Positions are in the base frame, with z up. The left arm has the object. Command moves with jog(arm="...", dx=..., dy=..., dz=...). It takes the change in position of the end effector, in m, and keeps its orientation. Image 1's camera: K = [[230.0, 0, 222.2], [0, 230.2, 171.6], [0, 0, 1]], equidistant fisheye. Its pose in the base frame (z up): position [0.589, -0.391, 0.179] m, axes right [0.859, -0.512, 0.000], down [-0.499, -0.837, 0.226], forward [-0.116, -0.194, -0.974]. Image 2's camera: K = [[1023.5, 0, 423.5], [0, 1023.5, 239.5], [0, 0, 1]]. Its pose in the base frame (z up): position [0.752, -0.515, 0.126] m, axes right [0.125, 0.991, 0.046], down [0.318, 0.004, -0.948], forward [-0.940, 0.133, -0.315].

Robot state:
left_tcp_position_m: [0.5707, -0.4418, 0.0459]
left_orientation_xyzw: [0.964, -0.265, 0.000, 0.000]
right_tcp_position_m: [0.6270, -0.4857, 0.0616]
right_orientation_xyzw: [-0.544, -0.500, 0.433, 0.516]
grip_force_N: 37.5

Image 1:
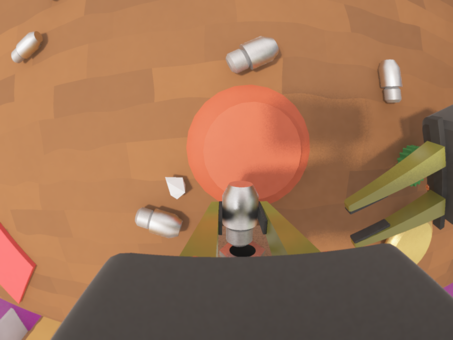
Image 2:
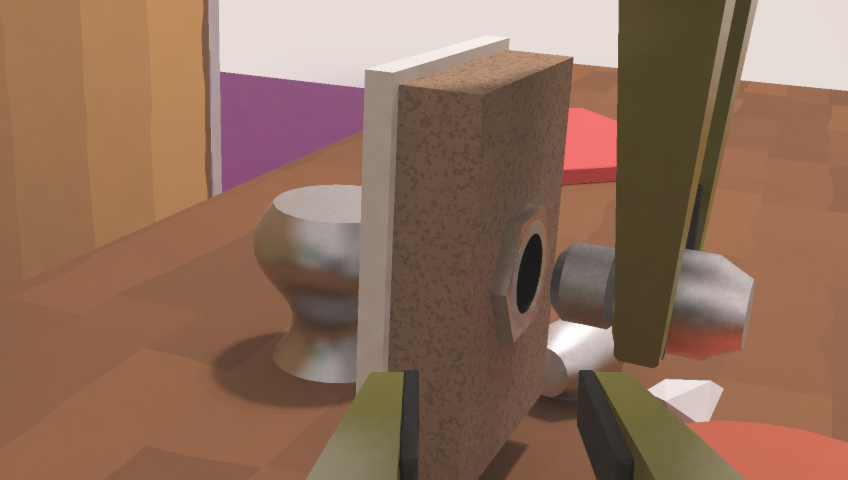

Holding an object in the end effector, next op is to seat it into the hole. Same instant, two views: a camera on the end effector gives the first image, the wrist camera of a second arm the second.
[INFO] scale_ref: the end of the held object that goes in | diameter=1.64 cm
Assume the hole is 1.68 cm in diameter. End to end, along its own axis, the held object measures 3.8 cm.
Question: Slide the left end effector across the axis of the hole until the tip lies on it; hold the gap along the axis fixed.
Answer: jog(arm="left", dx=0.0019, dy=-0.0011, dz=0.0009)

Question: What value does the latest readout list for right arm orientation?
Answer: [-0.544, -0.500, 0.433, 0.516]

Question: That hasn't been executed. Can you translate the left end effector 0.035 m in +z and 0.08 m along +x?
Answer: jog(arm="left", dx=0.0800, dy=0.0000, dz=0.0350)
